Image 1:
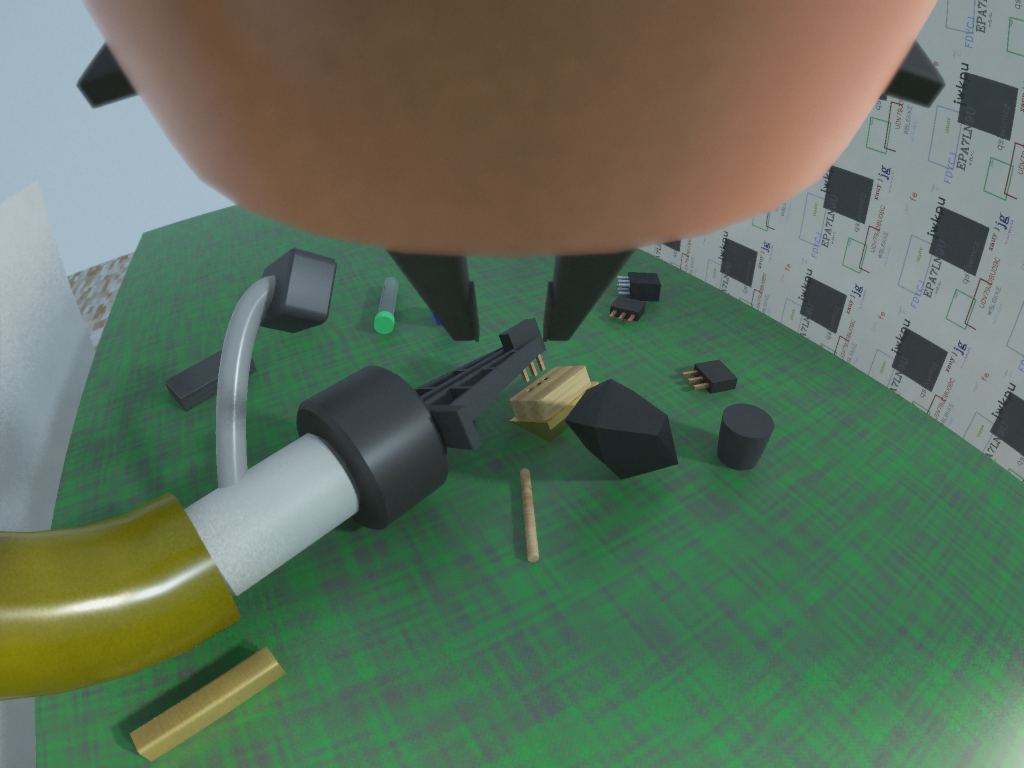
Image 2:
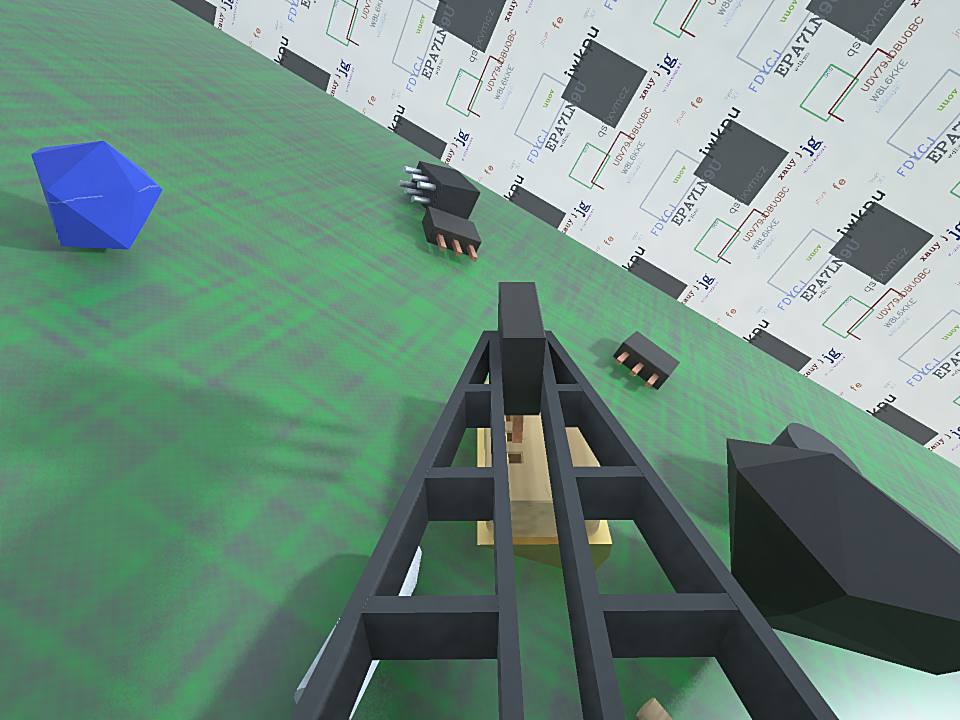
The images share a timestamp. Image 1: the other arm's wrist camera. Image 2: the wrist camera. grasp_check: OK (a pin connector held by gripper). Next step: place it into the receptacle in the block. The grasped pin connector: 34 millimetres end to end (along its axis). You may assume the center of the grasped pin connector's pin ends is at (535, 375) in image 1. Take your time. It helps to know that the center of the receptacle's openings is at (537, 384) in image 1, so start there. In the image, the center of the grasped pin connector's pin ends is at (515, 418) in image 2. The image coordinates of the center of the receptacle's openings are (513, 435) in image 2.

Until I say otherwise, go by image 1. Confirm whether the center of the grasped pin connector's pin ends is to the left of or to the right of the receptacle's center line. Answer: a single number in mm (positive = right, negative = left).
0.3
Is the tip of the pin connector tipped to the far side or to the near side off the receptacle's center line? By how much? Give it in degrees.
0.1° to the far side
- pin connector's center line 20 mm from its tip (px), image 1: (524, 346)
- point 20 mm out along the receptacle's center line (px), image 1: (527, 355)
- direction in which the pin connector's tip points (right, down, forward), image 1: [0.34, 0.89, 0.29]
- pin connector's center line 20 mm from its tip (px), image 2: (518, 355)
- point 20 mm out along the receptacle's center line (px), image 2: (516, 376)
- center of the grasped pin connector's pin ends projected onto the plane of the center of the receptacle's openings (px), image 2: (514, 435)
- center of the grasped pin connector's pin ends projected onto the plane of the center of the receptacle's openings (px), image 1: (538, 384)
